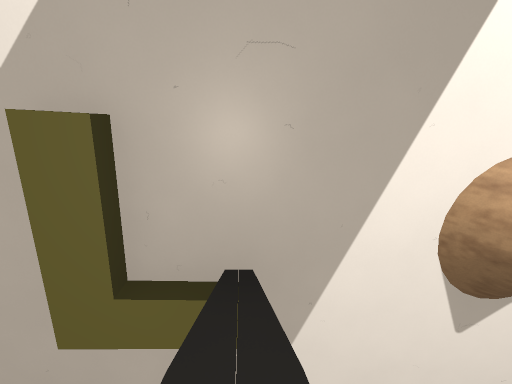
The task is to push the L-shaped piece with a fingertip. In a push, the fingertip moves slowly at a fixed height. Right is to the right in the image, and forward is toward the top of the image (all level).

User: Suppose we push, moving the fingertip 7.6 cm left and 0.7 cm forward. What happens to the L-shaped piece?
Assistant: It slides along with almost no turn.

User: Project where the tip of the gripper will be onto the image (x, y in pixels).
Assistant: (72, 269)

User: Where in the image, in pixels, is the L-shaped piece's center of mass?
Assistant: (121, 268)

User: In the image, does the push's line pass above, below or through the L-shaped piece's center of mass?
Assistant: Through it
